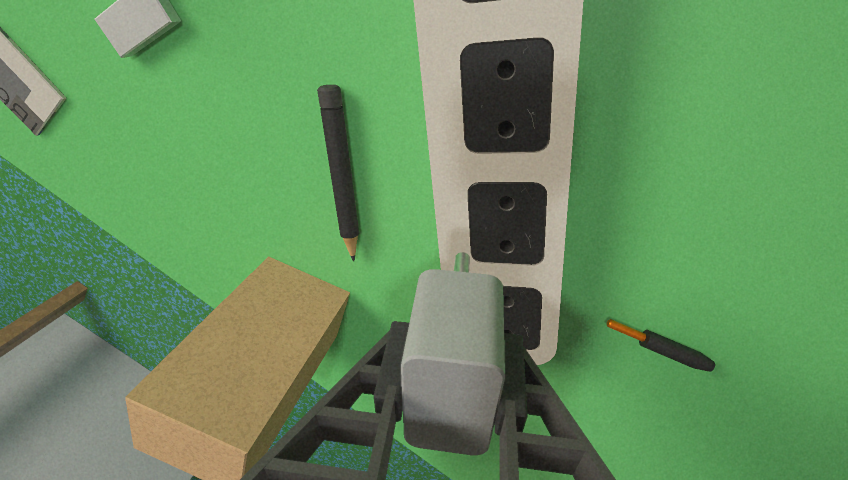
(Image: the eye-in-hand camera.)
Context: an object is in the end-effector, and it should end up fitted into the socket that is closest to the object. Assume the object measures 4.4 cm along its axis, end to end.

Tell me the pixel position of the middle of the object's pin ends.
x=460, y=279
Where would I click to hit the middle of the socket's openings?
x=506, y=225
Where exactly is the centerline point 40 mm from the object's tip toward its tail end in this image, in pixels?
x=450, y=397
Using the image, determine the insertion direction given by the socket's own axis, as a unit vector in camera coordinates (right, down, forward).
[0.25, -0.51, 0.82]
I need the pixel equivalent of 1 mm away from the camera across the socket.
2.3
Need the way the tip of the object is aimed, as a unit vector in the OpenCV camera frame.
[0.13, -0.62, 0.77]
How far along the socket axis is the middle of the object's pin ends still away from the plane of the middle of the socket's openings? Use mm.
39 mm
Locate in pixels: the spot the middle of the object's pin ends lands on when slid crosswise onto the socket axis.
x=495, y=288
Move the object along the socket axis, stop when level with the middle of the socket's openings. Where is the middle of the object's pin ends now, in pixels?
x=478, y=219
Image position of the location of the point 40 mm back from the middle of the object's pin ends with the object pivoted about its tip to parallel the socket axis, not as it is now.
x=430, y=381
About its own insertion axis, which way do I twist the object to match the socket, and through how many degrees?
Counterclockwise, through 8 degrees.
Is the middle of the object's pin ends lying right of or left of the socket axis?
left
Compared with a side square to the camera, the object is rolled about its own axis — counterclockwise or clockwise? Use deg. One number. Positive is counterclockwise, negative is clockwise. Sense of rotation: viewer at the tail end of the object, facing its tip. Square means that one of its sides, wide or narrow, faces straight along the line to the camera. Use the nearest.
0
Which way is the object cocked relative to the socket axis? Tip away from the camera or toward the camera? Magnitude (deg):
toward, 6°
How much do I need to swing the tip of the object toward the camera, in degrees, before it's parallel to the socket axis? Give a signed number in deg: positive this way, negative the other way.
-6
